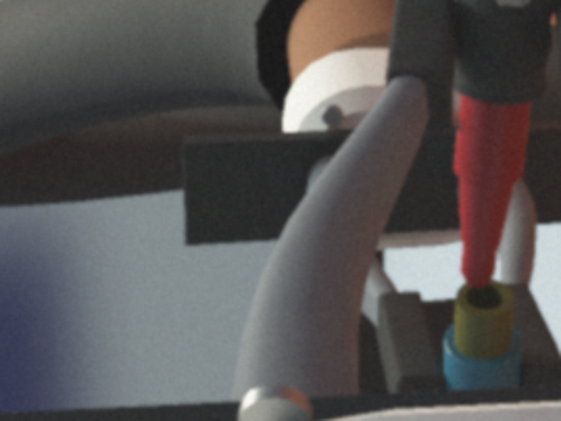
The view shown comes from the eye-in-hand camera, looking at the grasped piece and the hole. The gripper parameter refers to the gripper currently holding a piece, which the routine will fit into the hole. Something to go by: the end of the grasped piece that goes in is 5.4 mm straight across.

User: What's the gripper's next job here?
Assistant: Swing the piece's back end 3° left and 3° to the near side, pivoting on its tip. Shift the piece 1.3 mm right and 1.4 mm to the near side. Then push it straight in.
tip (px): x=476, y=280
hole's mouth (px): x=484, y=296
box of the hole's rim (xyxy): [465, 284, 504, 309]
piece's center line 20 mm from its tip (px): x=488, y=167
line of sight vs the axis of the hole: 50°
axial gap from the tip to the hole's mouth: 1.8 mm
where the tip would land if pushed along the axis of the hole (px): x=476, y=290
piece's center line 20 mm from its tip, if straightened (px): x=481, y=170
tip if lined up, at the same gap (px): x=485, y=287
